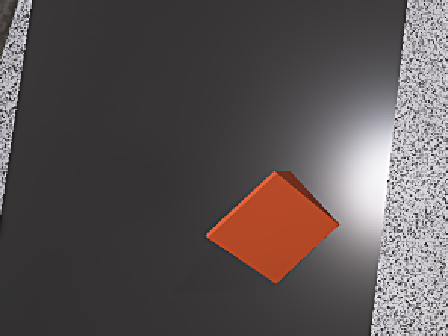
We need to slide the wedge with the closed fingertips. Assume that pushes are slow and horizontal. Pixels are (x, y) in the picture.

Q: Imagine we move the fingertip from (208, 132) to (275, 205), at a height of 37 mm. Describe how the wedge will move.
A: It slides, and turns clockwise by about 25° (seen from above).
